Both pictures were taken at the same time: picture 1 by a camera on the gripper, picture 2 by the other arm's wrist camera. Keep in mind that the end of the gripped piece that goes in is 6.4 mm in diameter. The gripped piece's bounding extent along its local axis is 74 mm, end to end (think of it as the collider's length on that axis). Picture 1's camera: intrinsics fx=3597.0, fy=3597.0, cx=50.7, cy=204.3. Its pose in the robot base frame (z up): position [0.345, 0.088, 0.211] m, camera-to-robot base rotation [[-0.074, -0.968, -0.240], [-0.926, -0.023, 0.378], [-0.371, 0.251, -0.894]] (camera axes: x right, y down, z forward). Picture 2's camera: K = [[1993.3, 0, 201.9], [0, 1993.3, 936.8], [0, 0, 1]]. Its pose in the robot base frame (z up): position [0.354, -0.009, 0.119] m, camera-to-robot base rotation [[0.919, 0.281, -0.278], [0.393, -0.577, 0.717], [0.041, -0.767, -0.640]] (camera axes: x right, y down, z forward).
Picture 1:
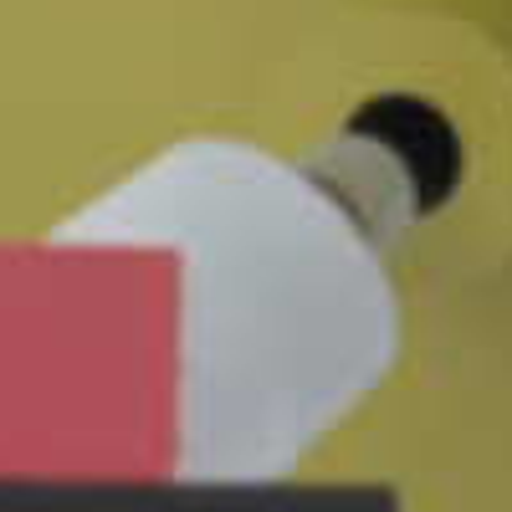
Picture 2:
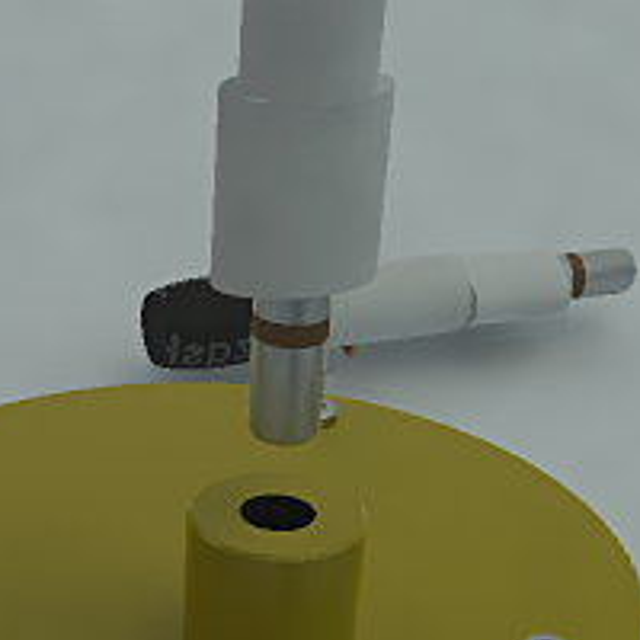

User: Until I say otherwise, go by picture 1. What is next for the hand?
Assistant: It's lined up and straight, so push it straight in.
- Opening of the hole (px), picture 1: (400, 155)
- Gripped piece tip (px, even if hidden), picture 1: (358, 192)
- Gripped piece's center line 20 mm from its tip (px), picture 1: (229, 300)
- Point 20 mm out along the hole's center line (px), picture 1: (281, 255)
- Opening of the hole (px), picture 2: (277, 512)
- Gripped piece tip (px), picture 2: (283, 431)
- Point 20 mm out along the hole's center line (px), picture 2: (293, 292)
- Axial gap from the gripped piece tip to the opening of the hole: 8 mm
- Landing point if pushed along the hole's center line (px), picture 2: (277, 512)
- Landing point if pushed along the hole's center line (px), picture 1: (401, 155)
